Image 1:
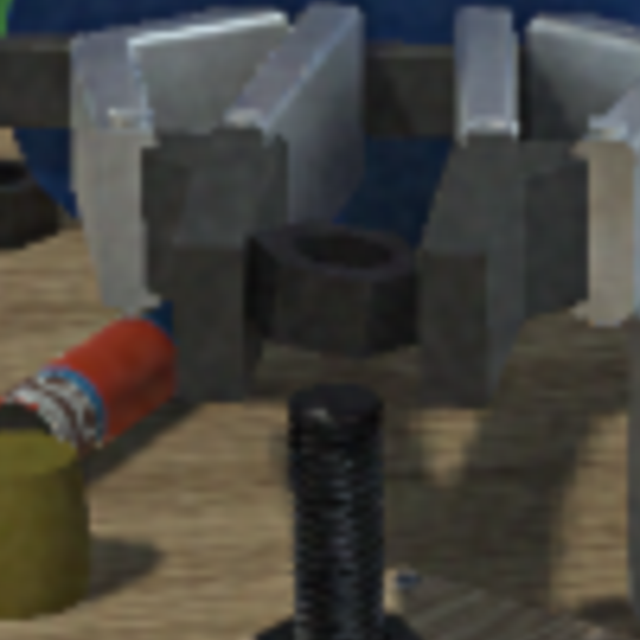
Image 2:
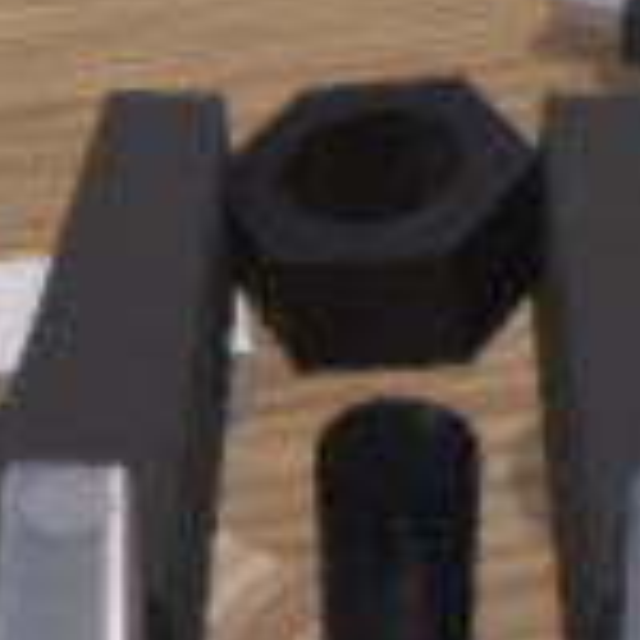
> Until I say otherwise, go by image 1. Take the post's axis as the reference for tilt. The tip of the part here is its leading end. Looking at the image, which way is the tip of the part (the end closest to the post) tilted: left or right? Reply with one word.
left

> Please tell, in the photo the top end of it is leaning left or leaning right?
right

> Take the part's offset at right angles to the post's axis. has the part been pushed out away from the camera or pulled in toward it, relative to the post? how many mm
pulled in toward the camera, 5.2 mm
